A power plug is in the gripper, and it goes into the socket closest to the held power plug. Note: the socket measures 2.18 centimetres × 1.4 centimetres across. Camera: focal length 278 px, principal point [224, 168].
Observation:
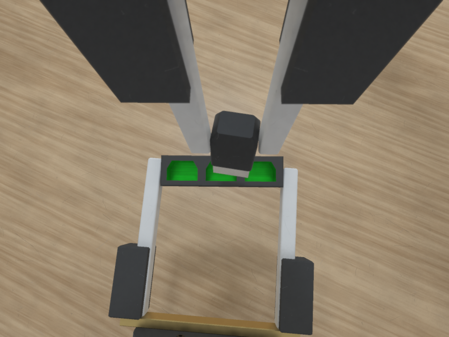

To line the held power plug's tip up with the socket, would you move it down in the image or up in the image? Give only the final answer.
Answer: down
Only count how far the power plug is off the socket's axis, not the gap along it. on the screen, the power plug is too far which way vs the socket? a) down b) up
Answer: b
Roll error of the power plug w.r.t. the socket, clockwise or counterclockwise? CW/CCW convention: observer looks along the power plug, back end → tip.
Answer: clockwise
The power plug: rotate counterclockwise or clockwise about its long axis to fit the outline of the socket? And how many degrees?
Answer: 9° counterclockwise
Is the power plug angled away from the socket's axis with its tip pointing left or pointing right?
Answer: left
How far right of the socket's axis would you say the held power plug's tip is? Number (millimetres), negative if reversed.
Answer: 7.3
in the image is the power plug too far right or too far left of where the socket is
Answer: too far right
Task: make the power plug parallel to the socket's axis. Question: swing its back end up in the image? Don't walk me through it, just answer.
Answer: no
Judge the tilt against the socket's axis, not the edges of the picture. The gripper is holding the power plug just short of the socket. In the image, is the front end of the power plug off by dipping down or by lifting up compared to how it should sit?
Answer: down
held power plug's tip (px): [232, 165]
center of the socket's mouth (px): [221, 171]
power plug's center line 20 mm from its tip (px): [233, 149]
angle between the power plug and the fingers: 11°
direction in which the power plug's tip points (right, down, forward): [-0.02, 0.43, 0.90]
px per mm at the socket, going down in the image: 1.4
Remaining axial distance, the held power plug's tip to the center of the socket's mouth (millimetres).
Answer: Hard to tell from nearly end-on: probably 15 to 35 mm. A look from the side would settle it.
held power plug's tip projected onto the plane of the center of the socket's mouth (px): [231, 168]
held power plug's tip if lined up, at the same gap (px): [220, 168]
